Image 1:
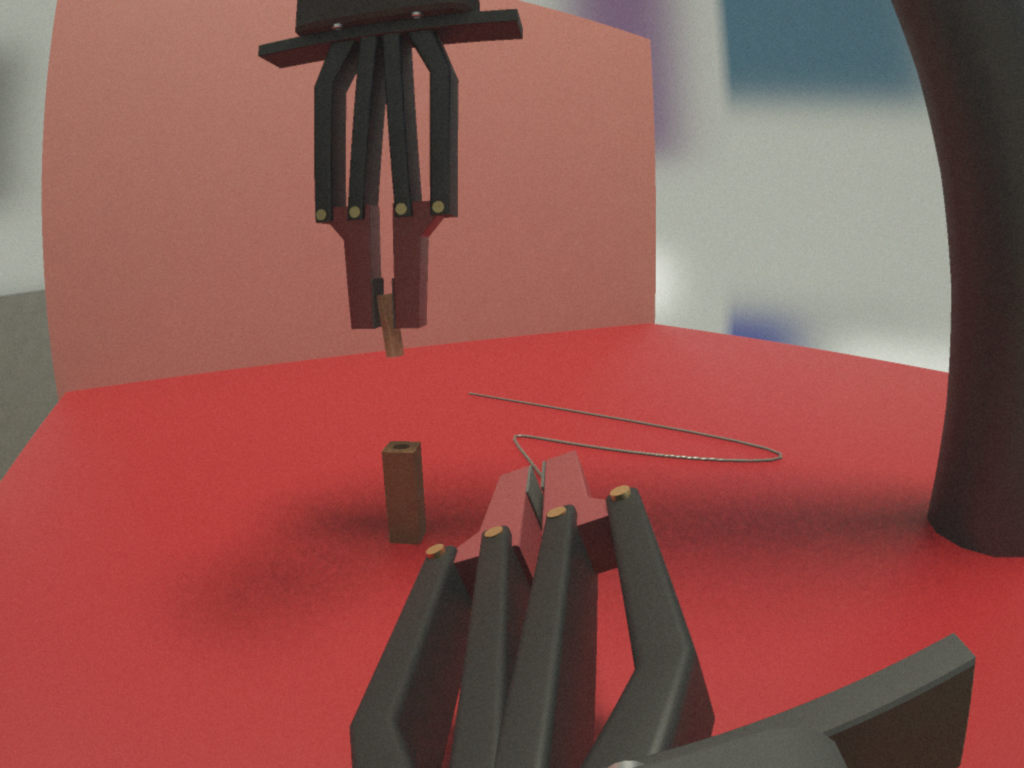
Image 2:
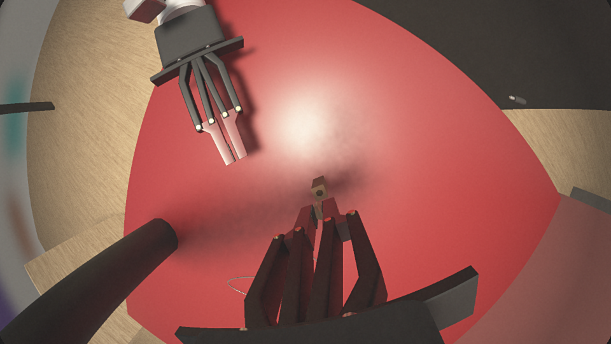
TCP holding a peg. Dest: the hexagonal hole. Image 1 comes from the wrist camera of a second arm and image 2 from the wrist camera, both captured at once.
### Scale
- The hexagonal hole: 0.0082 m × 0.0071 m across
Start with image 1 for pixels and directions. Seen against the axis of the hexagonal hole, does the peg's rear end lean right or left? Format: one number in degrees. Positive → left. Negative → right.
+6
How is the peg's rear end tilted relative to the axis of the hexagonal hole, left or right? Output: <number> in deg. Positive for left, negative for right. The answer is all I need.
+6
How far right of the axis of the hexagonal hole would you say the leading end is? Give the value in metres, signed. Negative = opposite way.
-0.0003
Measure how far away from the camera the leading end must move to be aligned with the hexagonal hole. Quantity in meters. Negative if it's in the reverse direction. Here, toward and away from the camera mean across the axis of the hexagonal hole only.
+0.0010
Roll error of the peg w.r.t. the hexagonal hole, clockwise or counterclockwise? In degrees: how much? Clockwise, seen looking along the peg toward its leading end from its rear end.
3 degrees clockwise
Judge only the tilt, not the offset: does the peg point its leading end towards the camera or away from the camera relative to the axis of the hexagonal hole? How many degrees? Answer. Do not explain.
2 degrees towards
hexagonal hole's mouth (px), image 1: (401,446)
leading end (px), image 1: (395,356)
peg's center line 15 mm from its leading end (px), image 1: (389,320)
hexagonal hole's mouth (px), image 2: (319,193)
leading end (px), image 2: (318,205)
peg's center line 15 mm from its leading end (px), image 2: (319,210)
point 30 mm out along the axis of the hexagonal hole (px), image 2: (318,202)
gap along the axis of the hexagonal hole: 0.0405 m
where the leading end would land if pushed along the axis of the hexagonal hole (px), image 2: (319,192)
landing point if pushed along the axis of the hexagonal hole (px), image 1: (400,447)
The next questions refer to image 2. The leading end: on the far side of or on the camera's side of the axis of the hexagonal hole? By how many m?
0.0009 m to the camera's side
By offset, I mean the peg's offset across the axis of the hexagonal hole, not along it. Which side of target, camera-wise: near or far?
Near.
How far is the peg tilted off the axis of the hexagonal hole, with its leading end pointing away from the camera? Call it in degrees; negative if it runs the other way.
+3
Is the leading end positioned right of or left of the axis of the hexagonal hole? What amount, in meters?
0.0004 m left
